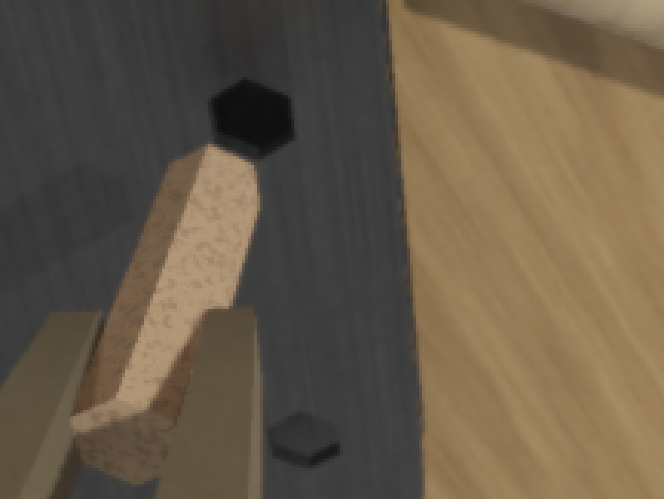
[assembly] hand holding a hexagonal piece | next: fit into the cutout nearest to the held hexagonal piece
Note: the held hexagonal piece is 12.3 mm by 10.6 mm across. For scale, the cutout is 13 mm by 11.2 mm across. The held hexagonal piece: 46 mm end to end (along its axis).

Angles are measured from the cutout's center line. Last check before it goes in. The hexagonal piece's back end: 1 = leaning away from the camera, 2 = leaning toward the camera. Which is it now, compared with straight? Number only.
1
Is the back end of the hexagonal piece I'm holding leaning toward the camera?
No.
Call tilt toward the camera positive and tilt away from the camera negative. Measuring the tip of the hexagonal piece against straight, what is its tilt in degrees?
+4°
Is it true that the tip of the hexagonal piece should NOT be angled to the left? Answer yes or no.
no
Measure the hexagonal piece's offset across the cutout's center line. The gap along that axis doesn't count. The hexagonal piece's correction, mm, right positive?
2.9 mm
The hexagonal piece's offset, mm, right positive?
-2.9 mm
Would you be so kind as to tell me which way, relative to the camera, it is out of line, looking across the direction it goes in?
Away from the camera
